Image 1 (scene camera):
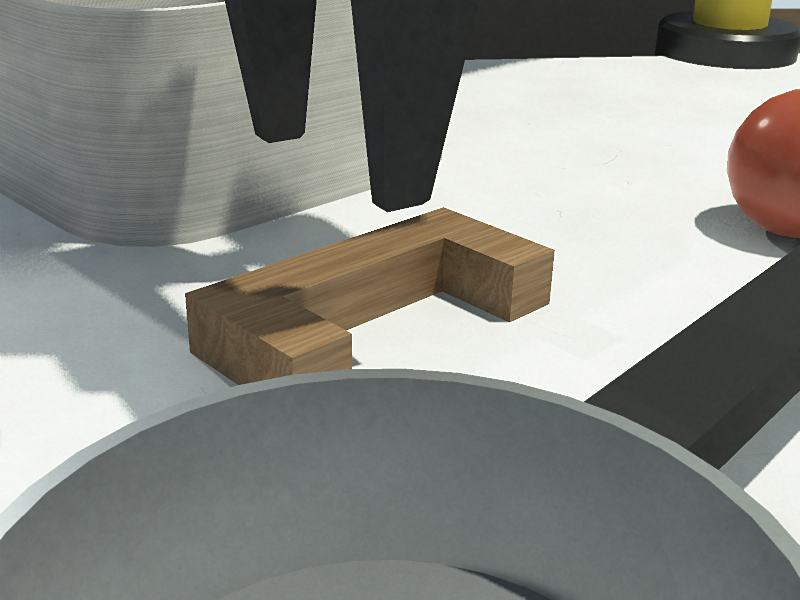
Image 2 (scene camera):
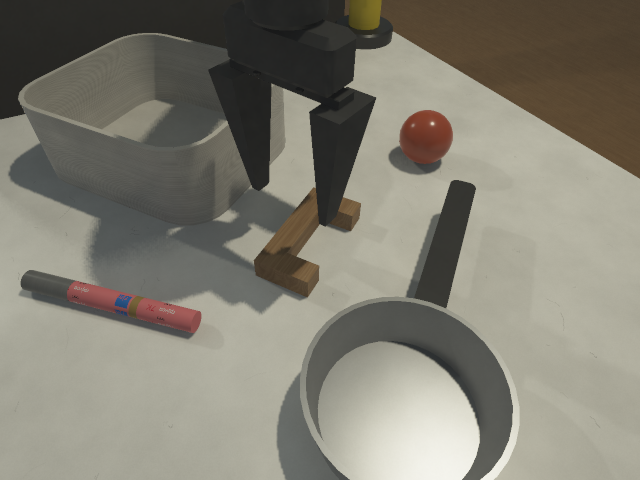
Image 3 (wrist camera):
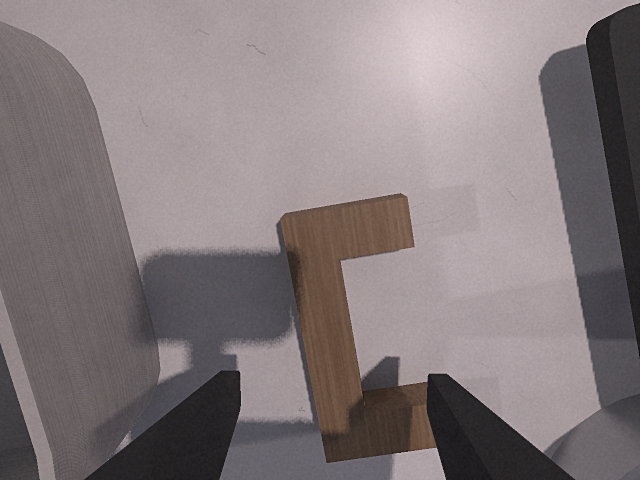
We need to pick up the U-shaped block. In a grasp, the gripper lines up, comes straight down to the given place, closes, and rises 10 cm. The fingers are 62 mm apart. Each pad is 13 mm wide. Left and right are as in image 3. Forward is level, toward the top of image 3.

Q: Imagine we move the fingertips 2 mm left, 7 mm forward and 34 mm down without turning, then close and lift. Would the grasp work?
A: Yes.

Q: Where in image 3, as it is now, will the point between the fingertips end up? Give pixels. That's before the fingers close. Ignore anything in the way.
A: (328, 334)

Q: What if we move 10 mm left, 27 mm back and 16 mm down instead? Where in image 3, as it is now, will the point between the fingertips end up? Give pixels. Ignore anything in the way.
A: (306, 438)

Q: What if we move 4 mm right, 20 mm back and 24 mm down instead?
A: (342, 409)

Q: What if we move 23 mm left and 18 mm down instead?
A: (271, 365)

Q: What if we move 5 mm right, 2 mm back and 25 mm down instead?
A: (347, 363)

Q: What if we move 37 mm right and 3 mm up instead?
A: (446, 395)
